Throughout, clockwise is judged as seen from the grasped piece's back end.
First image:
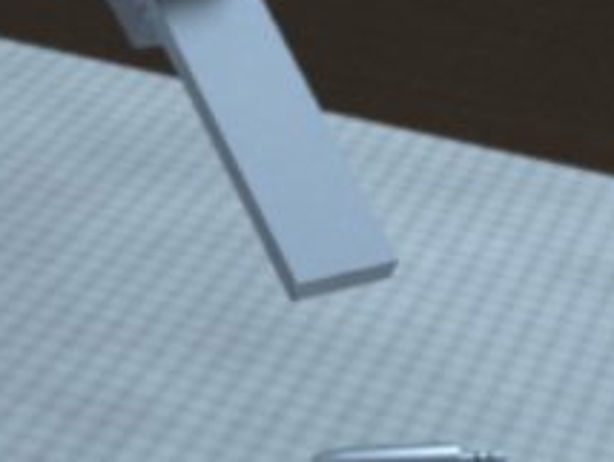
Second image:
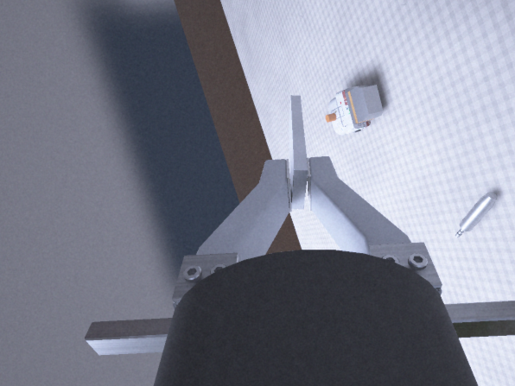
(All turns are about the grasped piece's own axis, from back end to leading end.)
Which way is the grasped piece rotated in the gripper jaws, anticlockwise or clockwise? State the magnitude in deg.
7.2° clockwise
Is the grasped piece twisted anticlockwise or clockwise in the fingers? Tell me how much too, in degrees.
7.2° clockwise
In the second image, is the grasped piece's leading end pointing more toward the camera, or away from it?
Away
